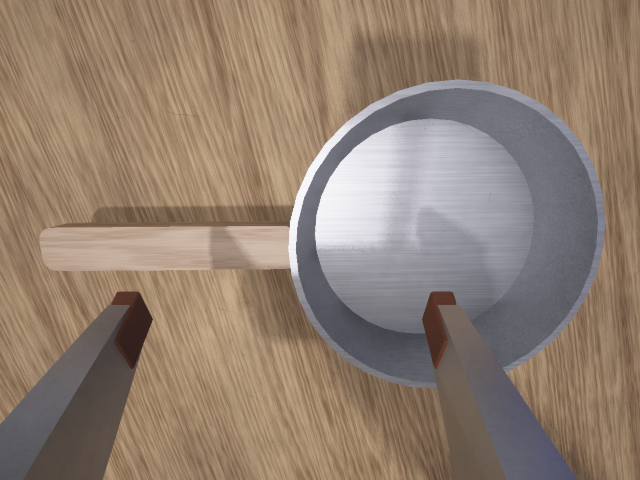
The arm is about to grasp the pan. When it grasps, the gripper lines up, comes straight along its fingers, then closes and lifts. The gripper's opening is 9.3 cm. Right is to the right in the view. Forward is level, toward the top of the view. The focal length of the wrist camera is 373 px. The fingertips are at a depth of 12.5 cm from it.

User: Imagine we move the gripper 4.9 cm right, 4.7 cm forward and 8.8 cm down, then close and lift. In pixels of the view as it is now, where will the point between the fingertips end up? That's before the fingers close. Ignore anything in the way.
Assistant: [389, 160]

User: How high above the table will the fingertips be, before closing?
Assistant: 1.2 cm

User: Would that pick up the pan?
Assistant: No.
